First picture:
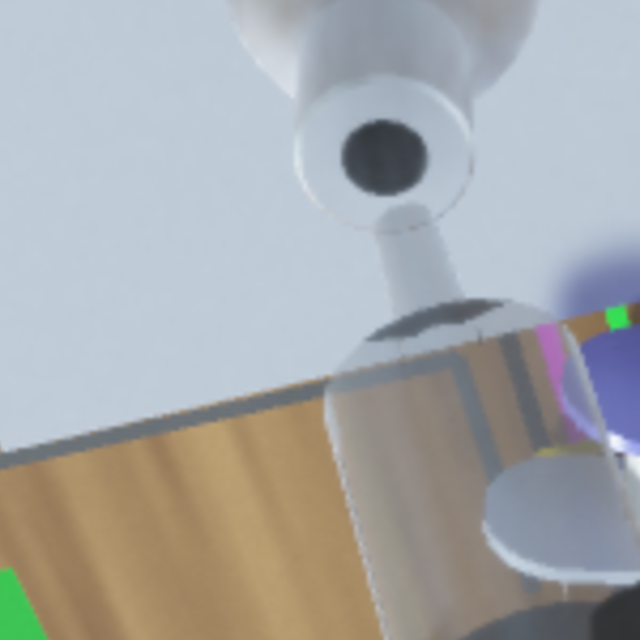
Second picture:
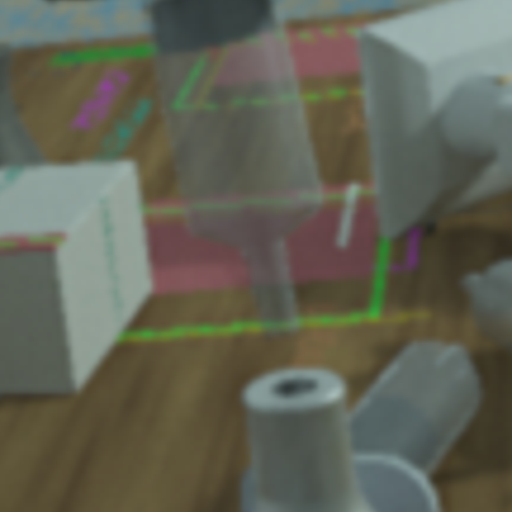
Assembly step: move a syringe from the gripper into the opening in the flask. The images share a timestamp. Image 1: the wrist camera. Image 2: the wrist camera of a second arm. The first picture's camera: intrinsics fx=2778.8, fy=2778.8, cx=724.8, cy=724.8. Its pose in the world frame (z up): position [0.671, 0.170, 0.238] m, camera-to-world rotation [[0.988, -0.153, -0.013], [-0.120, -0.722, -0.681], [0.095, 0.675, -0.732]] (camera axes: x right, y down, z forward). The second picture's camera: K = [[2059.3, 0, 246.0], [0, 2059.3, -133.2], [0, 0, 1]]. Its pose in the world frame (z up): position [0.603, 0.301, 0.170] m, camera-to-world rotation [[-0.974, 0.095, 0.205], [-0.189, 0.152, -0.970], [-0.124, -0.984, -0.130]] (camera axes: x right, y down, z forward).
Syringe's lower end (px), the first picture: [404, 226]
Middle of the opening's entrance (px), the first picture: [384, 158]
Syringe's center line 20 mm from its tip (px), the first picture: [478, 468]
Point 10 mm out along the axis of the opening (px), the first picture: [385, 242]
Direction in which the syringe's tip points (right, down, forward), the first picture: [-0.28, -0.82, 0.50]
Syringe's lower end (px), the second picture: [282, 334]
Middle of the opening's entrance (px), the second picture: [293, 387]
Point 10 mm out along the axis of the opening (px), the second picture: [283, 305]
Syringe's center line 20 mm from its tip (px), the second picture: [245, 166]
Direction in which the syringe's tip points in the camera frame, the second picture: [0.22, 0.96, -0.19]
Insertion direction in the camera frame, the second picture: [0.12, 0.98, 0.13]
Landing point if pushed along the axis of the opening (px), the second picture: [288, 382]
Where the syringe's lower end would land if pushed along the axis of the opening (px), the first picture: [403, 177]
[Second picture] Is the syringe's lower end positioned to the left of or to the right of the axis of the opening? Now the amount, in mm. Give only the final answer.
1 mm left
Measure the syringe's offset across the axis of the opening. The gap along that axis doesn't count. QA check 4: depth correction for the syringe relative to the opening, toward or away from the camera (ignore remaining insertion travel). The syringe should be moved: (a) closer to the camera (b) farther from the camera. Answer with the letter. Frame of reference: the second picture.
a
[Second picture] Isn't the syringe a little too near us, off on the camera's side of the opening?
No
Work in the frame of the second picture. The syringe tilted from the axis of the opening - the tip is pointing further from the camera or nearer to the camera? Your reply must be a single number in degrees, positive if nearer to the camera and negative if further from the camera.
18
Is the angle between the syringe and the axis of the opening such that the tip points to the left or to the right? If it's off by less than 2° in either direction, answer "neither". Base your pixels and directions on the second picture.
Right
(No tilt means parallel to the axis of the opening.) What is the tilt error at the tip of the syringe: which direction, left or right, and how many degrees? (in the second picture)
Right, 5°
